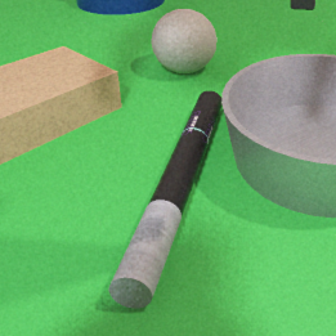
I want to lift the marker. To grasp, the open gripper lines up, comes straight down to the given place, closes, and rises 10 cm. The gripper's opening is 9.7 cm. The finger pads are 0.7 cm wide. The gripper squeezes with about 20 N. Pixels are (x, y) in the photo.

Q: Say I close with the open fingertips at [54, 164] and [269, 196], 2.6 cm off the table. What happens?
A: The fingers miss it, and close on air.
